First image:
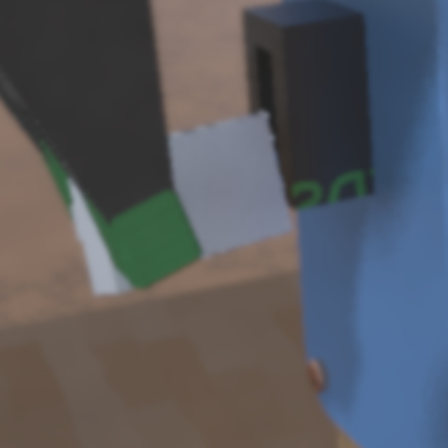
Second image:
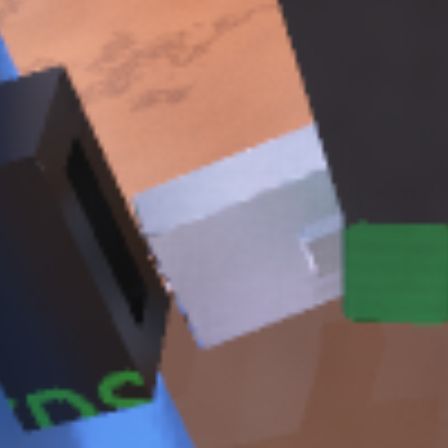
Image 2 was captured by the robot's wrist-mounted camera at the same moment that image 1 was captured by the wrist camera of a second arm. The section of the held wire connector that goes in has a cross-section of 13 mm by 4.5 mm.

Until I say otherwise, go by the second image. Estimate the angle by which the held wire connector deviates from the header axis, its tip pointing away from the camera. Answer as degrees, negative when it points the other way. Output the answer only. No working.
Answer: -11

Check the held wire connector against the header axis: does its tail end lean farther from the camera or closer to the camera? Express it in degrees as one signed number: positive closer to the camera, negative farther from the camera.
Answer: -11

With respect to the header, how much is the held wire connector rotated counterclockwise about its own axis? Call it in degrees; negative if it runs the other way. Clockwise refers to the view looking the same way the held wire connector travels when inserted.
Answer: +17

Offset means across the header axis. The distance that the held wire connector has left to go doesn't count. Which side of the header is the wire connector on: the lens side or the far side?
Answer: the far side

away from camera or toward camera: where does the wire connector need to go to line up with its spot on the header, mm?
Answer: toward camera, 5.9 mm

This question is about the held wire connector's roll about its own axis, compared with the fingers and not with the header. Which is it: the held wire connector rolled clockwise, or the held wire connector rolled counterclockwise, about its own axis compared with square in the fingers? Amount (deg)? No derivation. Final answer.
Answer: Counterclockwise, 17°

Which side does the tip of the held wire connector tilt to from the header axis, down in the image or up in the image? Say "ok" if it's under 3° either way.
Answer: Down

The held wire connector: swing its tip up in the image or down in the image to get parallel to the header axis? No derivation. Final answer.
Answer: Up

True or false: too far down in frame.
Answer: True

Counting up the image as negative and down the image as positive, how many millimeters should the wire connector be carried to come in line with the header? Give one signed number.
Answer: -3.8 mm
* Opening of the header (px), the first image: (267, 107)
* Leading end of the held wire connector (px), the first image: (269, 172)
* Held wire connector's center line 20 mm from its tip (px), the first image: (101, 218)
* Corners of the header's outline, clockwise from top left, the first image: (254, 44), (271, 52), (279, 172), (263, 160)
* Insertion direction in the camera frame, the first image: [0.88, -0.15, 0.45]
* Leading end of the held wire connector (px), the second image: (166, 275)
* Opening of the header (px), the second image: (108, 233)
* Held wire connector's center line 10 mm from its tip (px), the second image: (300, 222)
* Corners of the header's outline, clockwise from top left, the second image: (75, 132), (148, 290), (140, 332), (64, 171)
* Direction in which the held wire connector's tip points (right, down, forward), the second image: [-0.93, 0.36, 0.08]
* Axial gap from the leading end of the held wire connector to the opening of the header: 1.4 mm
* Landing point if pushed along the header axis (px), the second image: (147, 280)
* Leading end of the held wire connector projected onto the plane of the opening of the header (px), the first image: (282, 170)
